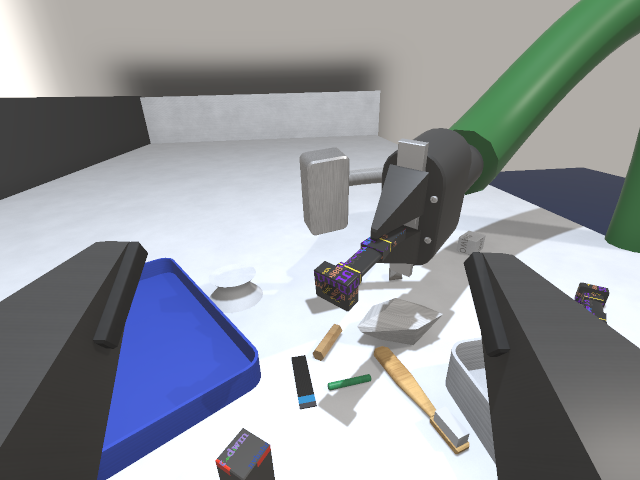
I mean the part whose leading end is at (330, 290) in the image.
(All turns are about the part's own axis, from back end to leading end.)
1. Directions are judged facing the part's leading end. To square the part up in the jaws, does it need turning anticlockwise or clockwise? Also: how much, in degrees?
0°
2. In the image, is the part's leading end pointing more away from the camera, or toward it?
toward
